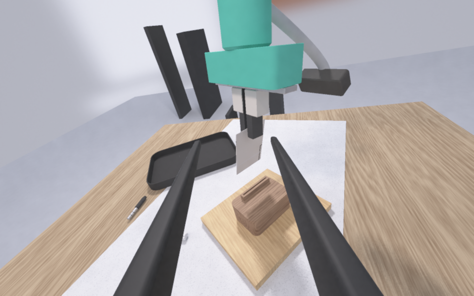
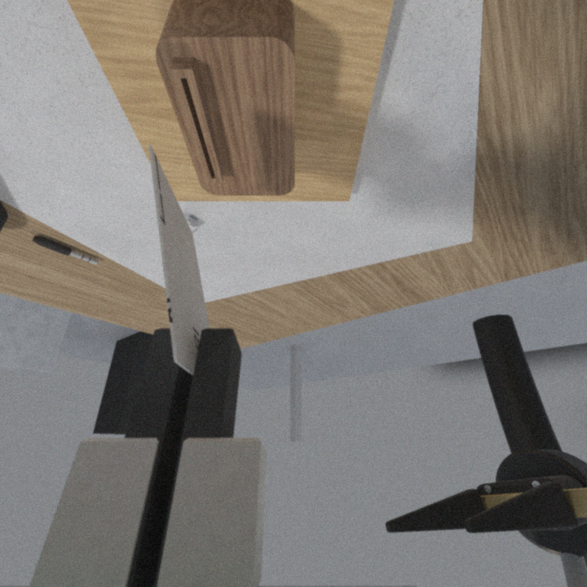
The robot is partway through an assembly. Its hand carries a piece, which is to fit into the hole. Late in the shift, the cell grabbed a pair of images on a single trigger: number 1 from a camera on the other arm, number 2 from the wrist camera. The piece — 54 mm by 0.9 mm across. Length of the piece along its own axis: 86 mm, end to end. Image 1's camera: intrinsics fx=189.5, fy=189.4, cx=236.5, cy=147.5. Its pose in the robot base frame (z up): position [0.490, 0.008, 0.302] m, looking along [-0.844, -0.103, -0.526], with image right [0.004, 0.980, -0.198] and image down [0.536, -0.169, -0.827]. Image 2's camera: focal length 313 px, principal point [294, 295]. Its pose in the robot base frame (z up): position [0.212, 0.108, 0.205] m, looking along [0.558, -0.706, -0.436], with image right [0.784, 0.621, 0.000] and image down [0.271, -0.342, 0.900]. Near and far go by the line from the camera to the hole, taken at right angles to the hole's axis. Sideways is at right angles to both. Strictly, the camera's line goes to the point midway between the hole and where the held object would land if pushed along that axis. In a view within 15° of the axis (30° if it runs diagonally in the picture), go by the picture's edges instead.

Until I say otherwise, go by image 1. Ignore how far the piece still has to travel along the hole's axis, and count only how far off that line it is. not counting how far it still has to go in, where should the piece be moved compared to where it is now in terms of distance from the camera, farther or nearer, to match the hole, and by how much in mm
nearer, 5.5 mm

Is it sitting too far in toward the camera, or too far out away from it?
Too far out away from it

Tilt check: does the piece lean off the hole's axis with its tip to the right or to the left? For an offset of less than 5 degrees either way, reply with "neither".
Left

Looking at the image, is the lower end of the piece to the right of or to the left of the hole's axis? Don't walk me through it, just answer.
Left

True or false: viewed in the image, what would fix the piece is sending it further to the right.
True

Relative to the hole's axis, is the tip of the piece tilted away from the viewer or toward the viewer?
Away

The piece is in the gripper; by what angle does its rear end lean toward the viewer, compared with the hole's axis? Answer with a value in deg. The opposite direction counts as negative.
+13

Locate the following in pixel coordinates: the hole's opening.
[255, 185]

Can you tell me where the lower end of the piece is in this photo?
[248, 166]

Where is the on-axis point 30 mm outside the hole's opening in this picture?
[252, 173]

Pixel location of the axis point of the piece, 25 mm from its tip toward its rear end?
[249, 156]

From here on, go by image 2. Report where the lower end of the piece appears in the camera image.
[174, 196]

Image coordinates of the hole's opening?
[200, 136]

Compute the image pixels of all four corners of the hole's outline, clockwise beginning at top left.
[180, 78], [186, 78], [215, 178], [211, 178]

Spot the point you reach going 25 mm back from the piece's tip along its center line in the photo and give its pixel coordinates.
[181, 240]

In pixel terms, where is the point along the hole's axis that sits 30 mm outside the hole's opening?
[192, 179]

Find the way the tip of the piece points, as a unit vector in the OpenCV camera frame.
[-0.28, -0.86, 0.43]

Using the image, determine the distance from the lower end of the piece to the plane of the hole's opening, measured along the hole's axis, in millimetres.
40.9

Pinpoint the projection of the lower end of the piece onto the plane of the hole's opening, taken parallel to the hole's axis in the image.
[187, 135]

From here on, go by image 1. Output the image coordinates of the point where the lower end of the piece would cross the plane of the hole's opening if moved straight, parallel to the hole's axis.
[252, 184]

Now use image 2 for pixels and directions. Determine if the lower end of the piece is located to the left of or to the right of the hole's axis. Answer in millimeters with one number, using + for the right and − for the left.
-6.0
